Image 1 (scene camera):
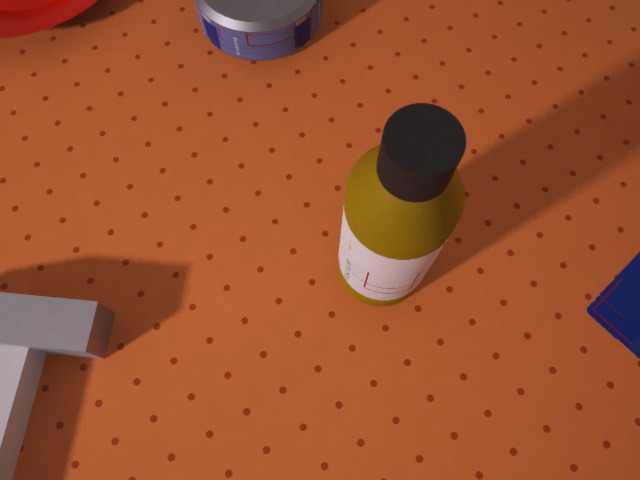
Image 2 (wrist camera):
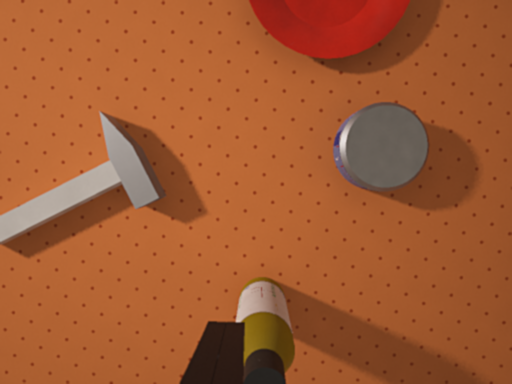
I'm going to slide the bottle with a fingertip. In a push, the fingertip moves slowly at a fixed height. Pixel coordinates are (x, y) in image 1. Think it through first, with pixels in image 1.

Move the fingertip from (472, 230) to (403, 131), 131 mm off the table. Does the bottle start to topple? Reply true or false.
Center of mass: (393, 227)
The push is 131 mm up, and the edge of the base is 24 mm past the center of mass.
Tipping takes table friction over about 0.2, and most tables have more.
Answer: true
